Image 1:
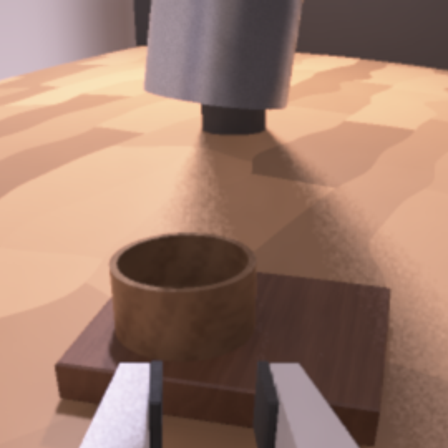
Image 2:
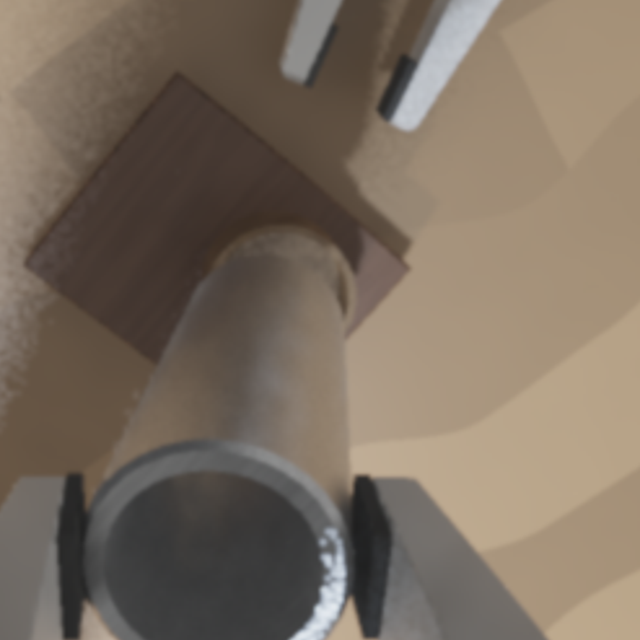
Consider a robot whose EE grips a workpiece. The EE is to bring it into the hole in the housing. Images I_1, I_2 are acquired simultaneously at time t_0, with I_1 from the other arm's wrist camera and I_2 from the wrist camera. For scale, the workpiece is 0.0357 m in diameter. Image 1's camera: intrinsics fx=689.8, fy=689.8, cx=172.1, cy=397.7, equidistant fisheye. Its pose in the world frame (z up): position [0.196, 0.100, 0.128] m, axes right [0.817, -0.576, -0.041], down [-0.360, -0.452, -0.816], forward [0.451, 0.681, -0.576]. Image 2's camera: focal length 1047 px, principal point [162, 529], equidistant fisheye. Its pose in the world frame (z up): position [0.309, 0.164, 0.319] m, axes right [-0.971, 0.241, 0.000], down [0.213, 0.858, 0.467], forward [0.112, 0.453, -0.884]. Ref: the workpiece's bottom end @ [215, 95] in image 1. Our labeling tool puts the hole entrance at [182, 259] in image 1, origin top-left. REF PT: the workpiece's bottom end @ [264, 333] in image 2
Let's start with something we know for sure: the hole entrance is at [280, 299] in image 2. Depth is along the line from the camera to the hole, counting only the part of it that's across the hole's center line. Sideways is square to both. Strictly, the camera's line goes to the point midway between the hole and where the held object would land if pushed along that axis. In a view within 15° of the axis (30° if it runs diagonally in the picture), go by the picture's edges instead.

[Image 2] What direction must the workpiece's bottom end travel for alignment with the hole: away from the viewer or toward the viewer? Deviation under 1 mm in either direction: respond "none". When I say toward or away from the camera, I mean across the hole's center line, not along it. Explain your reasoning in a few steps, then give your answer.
Image 2: tip at [264, 333], hole at [280, 299]
Image 1: tip at [215, 95], hole at [182, 259]
Let g be the gap along the axis, d the offset away from image 2's camera, and s the offset to the right in image 2
s ≈ -6.4 mm
In image 2 it looks 5.5 mm out along the axis: 0.28 g + 0.96 d + 0.04 s = 5.5
In image 1 it looks 41.0 mm out along the axis: 0.92 g + 0.3 d - 0.27 s = 41.0
Solving: g = 45.0 mm, d = -7.1 mm
=> away
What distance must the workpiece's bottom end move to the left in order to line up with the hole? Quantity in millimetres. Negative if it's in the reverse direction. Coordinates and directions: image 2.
-6.4
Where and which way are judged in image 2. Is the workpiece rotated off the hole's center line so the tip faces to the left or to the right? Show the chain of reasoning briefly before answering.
Tip at [264, 333]
50 mm back along its center line: [247, 411]
If it were straight, that would be at [289, 416]
The difference has a component of 37.9 px to the left
At about 5.63 px/mm, that's 37.9 / 5.63 = 6.7 mm
Its rear end leans asin(6.7 / 50) = 8° that way, so its tip points to the right
=> right
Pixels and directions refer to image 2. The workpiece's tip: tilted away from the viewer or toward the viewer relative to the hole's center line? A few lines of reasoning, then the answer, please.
Tip at [264, 333]
50 mm back along its center line: [247, 411]
If it were straight, that would be at [289, 416]
The difference has a component of 16.7 px toward the viewer
At about 5.23 px/mm, that's 16.7 / 5.23 = 3.2 mm
Its rear end leans asin(3.2 / 50) = 4° that way, so its tip points away from the viewer
=> away
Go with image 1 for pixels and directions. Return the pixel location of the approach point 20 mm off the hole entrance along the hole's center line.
[179, 190]
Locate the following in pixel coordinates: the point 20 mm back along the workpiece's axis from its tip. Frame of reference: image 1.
[225, 17]
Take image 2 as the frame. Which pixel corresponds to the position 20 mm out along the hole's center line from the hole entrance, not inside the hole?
[289, 321]
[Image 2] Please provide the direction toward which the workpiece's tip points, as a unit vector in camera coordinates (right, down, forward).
[0.15, -0.45, 0.88]
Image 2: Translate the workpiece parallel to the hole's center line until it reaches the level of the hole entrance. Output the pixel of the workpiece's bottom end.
[248, 282]
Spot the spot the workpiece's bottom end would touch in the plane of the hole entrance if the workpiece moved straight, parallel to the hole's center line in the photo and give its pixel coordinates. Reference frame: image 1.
[218, 259]
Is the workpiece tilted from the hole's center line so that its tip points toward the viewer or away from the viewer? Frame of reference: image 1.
toward
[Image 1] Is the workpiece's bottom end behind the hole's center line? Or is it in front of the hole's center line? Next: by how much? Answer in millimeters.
in front, 0.9 mm
